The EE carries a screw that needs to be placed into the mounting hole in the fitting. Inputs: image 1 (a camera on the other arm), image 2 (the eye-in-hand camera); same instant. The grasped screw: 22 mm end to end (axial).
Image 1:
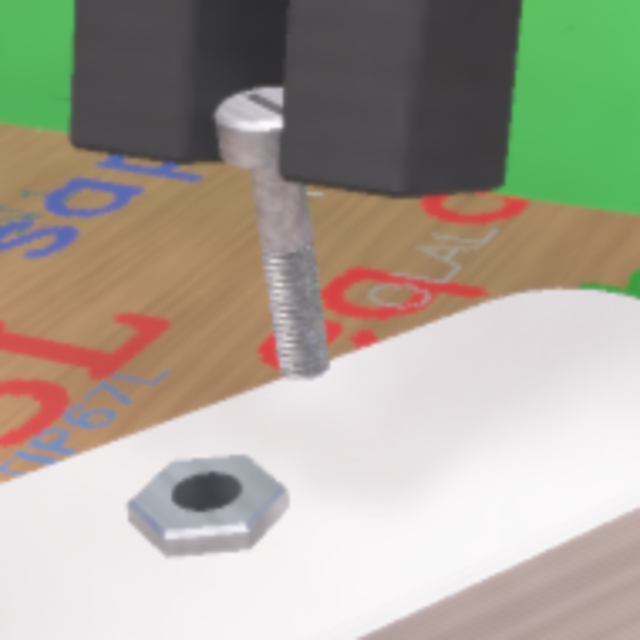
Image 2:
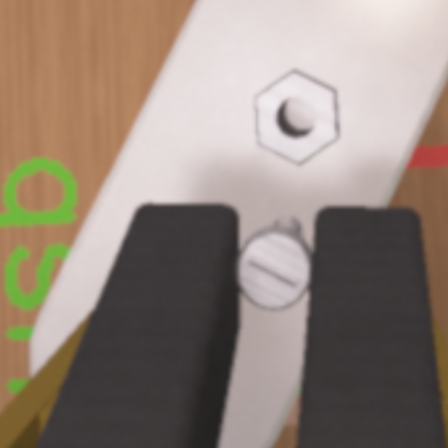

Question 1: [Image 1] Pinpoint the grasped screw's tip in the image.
[305, 369]
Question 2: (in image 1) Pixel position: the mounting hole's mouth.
[206, 491]
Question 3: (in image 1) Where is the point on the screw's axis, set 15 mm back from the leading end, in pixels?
[279, 189]
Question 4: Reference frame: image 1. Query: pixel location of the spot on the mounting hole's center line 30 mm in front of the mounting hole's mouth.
[151, 99]
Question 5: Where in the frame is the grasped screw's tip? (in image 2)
[287, 232]
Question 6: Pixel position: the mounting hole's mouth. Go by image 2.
[296, 117]
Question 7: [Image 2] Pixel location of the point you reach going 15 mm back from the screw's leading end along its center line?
[278, 257]
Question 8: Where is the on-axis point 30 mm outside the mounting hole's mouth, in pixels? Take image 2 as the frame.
[268, 142]
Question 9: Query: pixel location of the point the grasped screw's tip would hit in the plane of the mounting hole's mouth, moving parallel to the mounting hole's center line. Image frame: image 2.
[290, 226]
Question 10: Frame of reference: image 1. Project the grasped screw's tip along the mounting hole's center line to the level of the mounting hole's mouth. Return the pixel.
[309, 409]
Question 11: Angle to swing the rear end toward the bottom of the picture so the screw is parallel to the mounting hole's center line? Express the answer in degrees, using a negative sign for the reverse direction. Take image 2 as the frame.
1
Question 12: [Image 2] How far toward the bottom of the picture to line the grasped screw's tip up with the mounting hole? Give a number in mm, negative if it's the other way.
-13
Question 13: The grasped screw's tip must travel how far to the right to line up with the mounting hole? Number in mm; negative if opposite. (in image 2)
1
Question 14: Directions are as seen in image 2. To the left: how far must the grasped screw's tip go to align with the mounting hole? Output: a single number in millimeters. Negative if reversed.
-1
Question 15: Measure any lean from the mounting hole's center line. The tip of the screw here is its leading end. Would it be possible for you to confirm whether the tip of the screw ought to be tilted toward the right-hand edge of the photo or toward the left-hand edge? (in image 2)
It ought to be tilted toward the right-hand edge.
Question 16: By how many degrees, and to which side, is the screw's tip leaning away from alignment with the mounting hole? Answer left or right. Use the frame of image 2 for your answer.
2 degrees, left
